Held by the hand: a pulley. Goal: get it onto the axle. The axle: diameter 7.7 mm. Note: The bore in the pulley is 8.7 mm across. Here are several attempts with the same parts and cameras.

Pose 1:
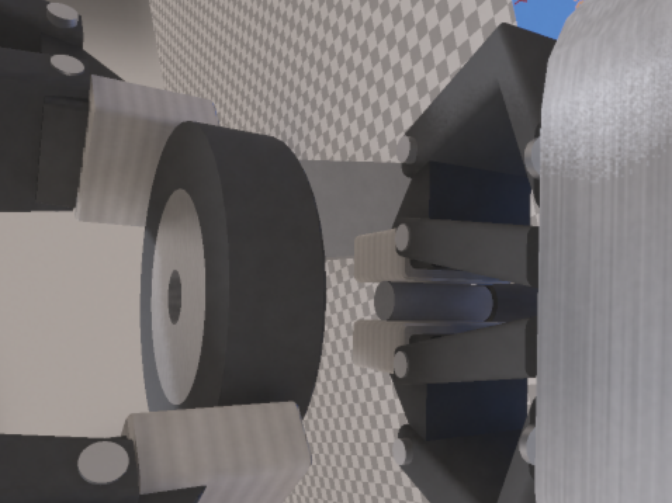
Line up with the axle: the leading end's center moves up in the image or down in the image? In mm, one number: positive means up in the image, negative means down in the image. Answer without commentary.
+0.4
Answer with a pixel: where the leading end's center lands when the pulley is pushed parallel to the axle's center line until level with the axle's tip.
[383, 302]

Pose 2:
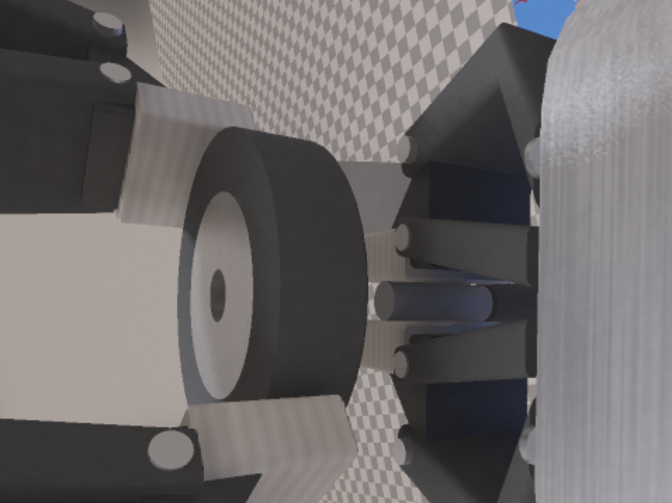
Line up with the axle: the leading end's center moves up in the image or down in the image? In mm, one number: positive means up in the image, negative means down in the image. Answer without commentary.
0.0
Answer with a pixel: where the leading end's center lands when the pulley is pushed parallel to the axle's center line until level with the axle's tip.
[383, 300]

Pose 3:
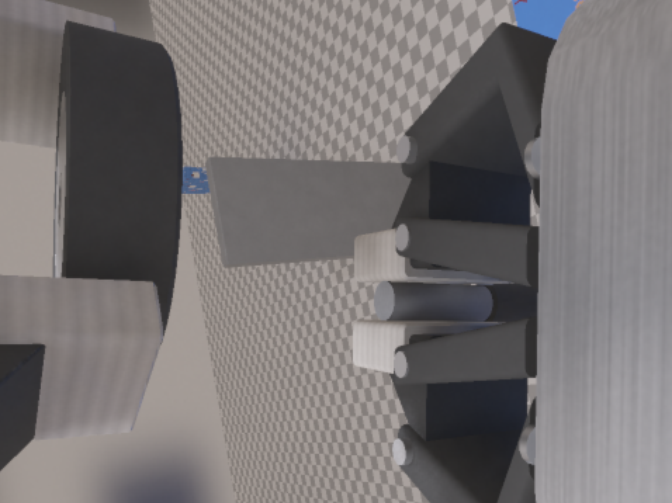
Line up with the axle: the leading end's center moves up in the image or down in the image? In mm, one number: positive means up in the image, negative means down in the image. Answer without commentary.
-13.6
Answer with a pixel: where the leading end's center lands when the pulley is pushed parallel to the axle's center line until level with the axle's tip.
[354, 230]
